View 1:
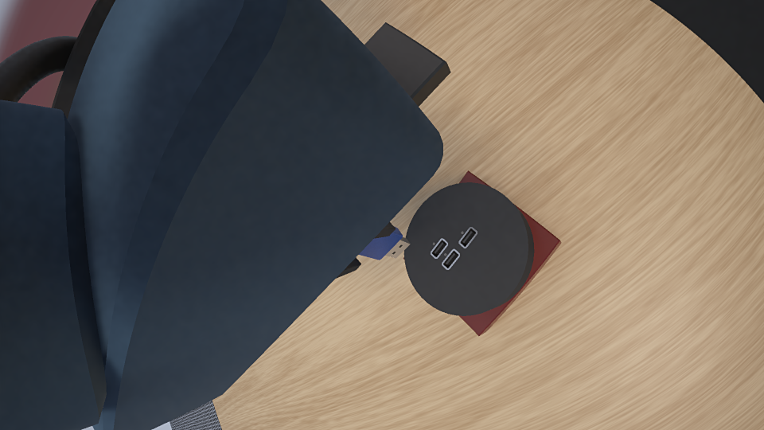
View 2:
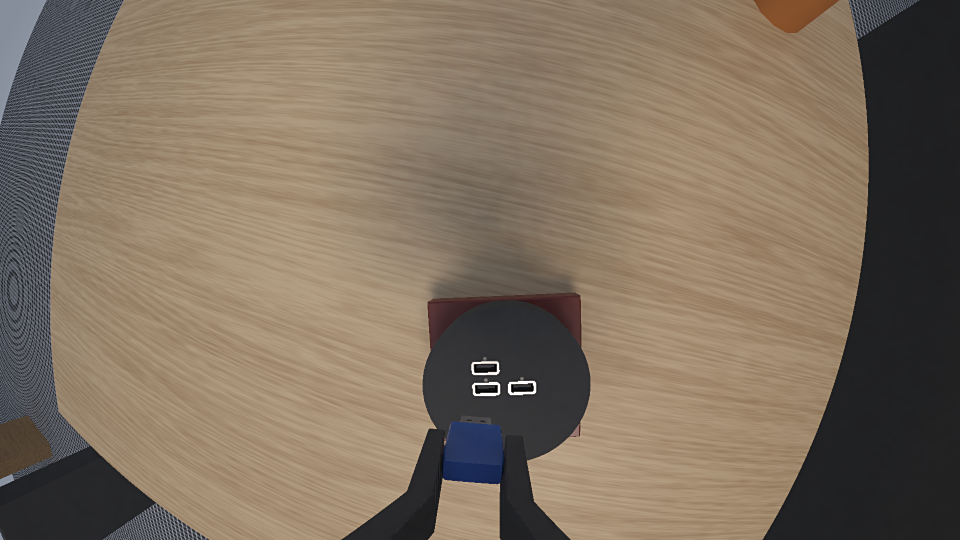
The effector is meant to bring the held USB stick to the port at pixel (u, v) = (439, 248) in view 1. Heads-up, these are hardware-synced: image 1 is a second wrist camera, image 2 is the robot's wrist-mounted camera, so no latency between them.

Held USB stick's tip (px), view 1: (401, 248)
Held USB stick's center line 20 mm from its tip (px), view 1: (379, 241)
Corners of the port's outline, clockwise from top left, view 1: (442, 239), (447, 244), (436, 257), (431, 253)
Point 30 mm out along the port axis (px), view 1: (419, 245)
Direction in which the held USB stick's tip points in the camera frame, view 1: [0.60, 0.27, 0.75]
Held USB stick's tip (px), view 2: (475, 421)
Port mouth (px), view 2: (485, 368)
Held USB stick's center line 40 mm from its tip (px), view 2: (473, 462)
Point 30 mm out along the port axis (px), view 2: (481, 385)
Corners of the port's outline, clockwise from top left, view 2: (473, 363), (496, 363), (497, 372), (473, 373)
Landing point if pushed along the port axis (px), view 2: (484, 378)
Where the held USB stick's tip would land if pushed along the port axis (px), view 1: (444, 254)

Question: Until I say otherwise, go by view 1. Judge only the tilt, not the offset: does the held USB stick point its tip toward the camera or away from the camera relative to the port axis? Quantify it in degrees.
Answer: Toward, 3°

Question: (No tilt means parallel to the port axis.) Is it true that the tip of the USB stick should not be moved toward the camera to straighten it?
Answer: Yes

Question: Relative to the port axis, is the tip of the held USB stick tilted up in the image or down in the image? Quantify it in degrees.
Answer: Down, 6°

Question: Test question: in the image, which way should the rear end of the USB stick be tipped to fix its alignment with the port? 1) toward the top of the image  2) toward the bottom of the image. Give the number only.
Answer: 2

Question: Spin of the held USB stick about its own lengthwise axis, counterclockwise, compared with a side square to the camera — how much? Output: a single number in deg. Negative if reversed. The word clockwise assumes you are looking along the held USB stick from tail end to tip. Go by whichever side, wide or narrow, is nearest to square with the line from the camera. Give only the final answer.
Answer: -31

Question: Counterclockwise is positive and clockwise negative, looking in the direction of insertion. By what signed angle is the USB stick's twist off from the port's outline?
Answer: -7°

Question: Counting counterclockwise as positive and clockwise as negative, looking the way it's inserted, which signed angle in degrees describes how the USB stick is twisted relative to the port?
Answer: -7°

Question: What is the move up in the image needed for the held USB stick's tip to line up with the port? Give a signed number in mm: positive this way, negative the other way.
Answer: 3.8

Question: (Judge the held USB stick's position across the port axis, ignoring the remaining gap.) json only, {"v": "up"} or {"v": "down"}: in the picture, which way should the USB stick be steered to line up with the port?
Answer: {"v": "up"}

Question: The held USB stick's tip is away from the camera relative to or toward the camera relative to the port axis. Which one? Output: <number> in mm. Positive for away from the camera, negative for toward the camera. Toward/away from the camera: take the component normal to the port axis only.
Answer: -4.7
